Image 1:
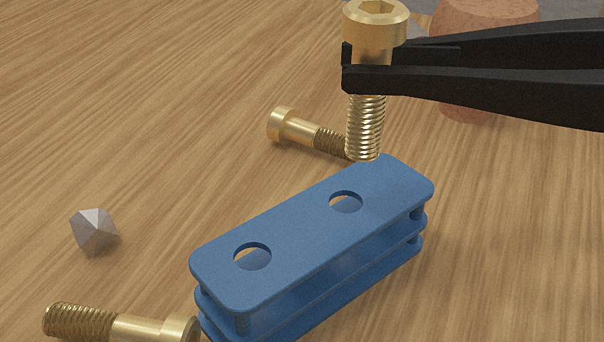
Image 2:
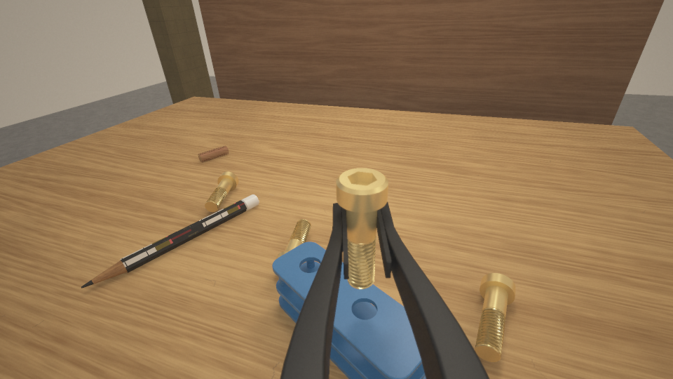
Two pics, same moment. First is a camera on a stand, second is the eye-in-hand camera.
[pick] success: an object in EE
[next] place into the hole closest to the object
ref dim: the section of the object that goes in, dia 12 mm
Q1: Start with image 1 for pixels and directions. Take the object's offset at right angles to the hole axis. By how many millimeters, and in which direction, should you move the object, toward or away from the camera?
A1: 2 mm away from the camera
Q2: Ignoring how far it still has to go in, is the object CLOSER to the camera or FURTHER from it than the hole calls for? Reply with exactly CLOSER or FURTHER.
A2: CLOSER
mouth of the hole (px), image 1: [345, 201]
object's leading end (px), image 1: [362, 152]
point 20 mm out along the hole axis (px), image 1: [349, 157]
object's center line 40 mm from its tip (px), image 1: [373, 40]
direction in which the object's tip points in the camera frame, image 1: [-0.01, 0.79, 0.62]
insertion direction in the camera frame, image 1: [-0.01, 0.78, 0.62]
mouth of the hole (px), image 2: [364, 308]
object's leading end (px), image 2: [360, 279]
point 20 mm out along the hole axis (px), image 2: [364, 278]
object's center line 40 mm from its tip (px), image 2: [361, 201]
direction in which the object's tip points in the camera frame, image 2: [0.03, 0.86, 0.51]
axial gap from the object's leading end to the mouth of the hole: 24 mm
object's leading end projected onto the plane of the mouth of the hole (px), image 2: [360, 315]
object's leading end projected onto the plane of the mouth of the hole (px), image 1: [356, 206]
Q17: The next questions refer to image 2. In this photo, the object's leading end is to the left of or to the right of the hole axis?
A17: left
